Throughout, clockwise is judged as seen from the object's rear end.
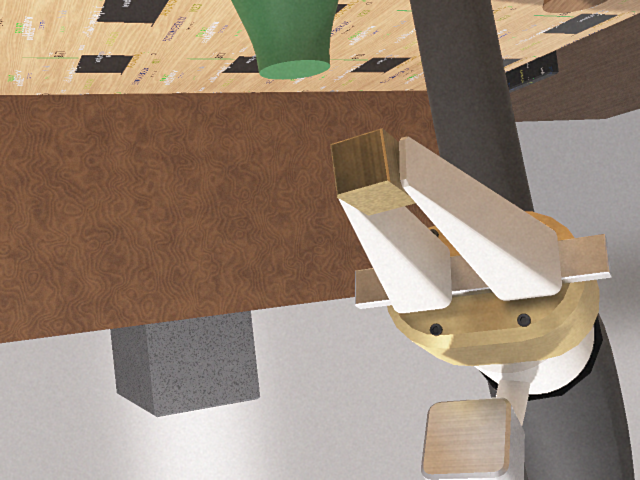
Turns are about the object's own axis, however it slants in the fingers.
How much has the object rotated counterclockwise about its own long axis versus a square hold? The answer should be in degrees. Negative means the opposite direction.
-5
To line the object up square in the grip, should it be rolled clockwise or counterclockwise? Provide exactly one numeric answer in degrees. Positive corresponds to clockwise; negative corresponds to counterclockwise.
-5
